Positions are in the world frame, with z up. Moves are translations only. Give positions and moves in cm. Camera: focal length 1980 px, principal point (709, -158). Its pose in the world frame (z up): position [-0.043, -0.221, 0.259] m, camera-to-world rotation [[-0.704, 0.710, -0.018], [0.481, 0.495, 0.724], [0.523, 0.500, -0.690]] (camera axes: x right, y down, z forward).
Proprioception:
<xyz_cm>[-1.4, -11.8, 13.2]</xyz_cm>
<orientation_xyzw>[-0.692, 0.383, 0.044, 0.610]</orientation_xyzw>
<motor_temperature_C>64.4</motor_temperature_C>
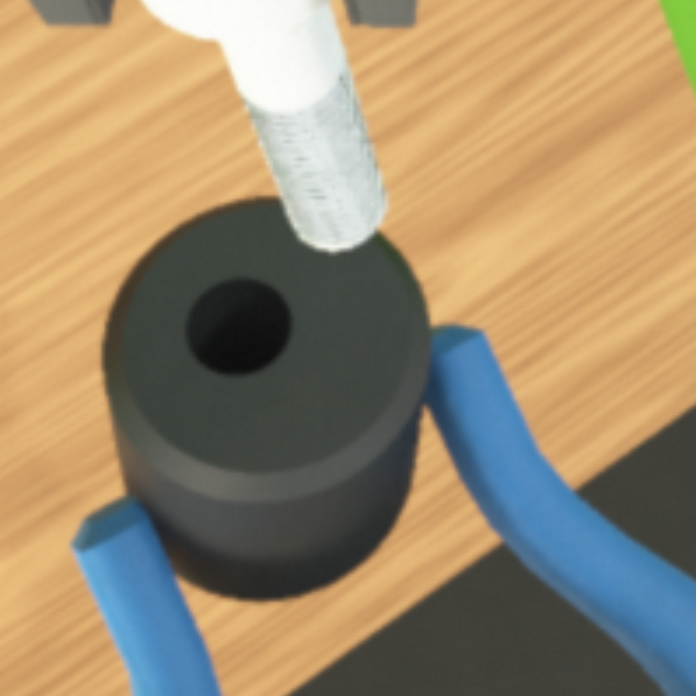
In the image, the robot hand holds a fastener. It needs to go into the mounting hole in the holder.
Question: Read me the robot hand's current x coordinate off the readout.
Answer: -1.4
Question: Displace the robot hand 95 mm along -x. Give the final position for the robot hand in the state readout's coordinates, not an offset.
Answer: [-10.9, -11.8, 13.2]
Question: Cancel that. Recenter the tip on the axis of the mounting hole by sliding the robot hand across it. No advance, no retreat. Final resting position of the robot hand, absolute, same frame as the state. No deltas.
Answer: [-0.6, -12.4, 13.0]
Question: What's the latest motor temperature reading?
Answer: 64.4 C
